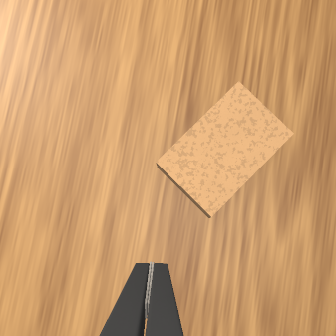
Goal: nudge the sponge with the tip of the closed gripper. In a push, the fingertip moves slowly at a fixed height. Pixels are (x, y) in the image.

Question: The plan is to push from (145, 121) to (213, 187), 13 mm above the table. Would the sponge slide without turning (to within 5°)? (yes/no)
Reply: no
